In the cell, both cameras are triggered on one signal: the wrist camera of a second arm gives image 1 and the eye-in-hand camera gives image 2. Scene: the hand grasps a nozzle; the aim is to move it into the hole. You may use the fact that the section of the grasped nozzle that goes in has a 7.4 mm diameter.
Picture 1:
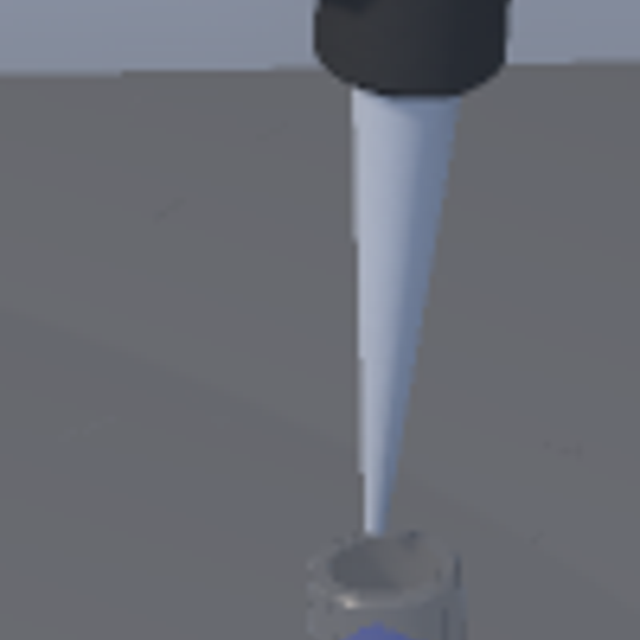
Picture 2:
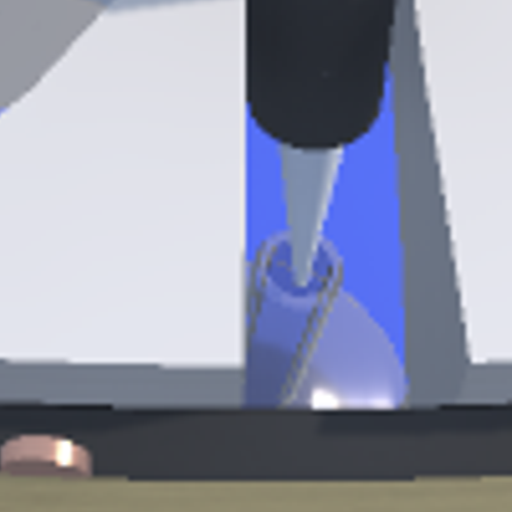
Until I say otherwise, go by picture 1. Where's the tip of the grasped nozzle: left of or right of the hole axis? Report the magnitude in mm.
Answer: 0 mm

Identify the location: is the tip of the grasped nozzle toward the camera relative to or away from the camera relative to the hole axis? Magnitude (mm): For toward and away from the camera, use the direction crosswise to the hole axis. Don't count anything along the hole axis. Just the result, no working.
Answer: Away, 3 mm

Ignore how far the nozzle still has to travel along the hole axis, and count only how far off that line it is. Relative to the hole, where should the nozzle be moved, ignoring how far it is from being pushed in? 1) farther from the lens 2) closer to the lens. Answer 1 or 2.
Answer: 2

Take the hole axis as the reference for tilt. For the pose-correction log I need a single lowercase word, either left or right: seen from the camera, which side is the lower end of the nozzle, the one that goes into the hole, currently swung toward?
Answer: left

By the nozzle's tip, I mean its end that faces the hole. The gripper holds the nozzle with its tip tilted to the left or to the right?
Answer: The tip is tilted to the left.
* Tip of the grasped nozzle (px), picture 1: (375, 528)
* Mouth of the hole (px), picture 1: (384, 564)
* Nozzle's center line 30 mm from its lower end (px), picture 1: (403, 135)
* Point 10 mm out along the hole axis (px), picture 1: (375, 437)
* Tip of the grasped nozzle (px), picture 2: (300, 281)
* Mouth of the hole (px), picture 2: (299, 266)
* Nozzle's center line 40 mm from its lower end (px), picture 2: (316, 67)
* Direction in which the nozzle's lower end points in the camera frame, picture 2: [-0.01, 0.69, 0.72]
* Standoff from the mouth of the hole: 1 mm
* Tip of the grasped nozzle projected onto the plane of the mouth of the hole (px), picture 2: (299, 287)
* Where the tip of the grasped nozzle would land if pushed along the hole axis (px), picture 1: (376, 546)
